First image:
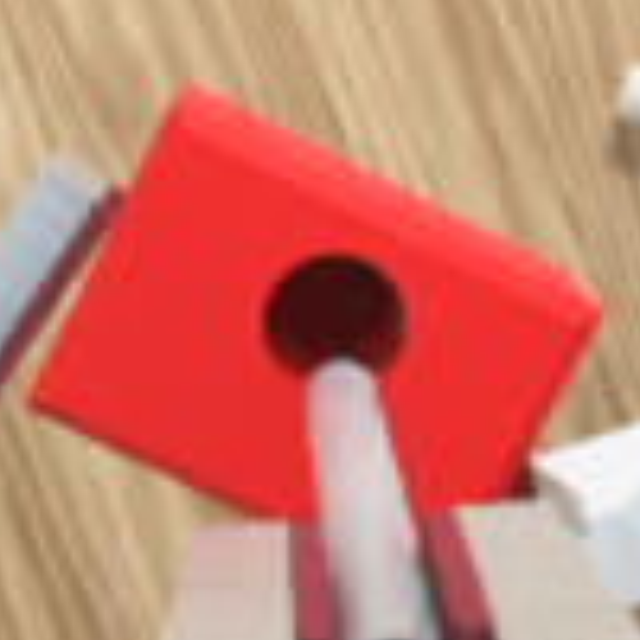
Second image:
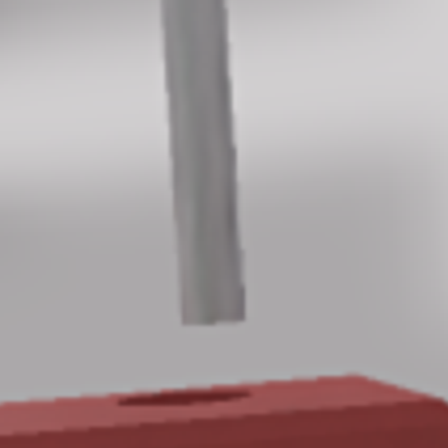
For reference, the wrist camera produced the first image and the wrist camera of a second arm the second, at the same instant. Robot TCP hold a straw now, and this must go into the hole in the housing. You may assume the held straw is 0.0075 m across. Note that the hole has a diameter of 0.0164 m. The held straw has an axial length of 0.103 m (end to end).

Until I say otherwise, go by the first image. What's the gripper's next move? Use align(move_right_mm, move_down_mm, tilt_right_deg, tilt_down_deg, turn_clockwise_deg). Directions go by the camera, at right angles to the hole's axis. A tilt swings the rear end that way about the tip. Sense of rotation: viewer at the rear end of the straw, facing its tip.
align(-0.5, -6.2, 0, 0, 0)
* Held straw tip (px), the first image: (340, 394)
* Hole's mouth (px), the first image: (334, 325)
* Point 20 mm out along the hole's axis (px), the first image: (340, 355)
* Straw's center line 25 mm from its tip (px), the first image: (349, 442)
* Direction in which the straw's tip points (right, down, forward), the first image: [0.03, -0.18, 0.98]
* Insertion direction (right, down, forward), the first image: [0.03, -0.18, 0.98]
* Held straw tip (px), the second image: (213, 322)
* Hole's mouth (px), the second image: (184, 397)
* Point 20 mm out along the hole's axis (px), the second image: (172, 228)
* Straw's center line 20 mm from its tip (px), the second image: (202, 146)
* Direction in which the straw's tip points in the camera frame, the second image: [0.07, 0.99, 0.11]
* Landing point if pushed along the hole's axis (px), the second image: (218, 399)
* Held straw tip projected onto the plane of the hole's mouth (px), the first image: (338, 379)
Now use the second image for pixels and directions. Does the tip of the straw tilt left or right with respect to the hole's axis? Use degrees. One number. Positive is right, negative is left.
0
